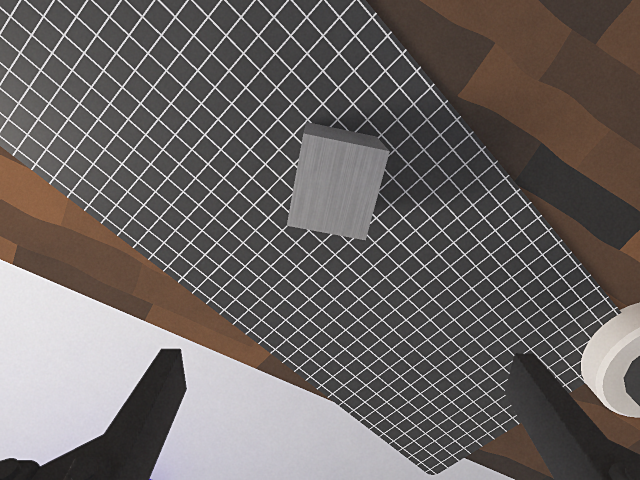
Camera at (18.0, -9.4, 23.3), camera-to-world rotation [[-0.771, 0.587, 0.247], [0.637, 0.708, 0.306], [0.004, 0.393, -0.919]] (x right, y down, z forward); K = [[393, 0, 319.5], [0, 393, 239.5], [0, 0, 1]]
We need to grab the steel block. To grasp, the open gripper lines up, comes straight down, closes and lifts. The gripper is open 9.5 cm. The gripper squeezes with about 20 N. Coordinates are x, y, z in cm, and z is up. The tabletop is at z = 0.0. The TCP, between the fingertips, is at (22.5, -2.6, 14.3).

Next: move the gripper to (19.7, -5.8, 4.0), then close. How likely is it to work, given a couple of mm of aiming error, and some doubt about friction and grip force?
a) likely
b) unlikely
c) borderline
c
